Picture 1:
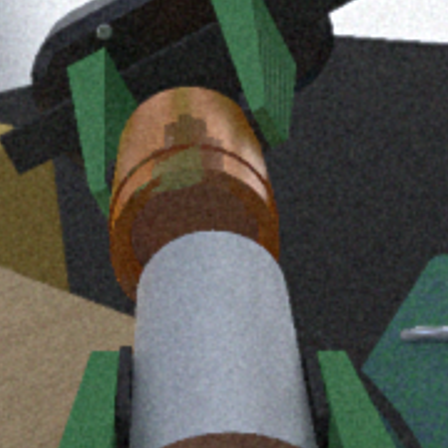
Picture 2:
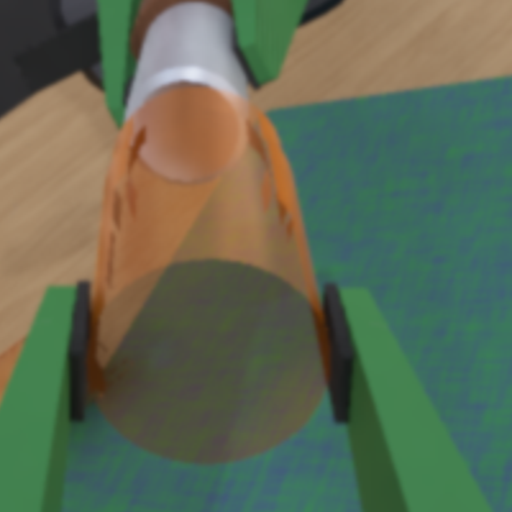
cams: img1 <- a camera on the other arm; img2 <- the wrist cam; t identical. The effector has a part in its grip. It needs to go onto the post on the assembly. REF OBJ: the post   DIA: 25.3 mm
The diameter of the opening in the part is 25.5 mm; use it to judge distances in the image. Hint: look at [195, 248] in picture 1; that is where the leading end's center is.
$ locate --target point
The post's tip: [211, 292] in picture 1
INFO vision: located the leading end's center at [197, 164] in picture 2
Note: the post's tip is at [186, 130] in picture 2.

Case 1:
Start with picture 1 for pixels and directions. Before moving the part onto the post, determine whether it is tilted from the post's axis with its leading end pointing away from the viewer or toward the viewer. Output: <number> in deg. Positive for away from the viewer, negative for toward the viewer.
-6
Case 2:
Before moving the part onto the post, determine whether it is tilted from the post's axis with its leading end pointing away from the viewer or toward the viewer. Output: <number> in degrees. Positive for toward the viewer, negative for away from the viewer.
6
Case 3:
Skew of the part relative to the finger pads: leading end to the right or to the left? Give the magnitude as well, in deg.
0 degrees
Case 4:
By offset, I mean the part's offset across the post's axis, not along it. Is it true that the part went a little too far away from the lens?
Yes
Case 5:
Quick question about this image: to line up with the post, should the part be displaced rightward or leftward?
It should be displaced rightward.
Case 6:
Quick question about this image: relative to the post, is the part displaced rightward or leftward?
It's displaced leftward.
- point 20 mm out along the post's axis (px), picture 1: [207, 238]
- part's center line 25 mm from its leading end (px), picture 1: [192, 204]
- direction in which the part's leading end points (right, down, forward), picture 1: [0.00, 0.26, -0.96]
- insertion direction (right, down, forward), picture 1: [0.00, 0.37, -0.93]
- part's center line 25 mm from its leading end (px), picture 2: [201, 233]
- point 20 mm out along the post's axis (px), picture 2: [182, 166]
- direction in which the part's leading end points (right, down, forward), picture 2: [-0.01, -0.35, 0.94]
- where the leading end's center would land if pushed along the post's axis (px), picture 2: [199, 131]
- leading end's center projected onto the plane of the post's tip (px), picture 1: [197, 299]
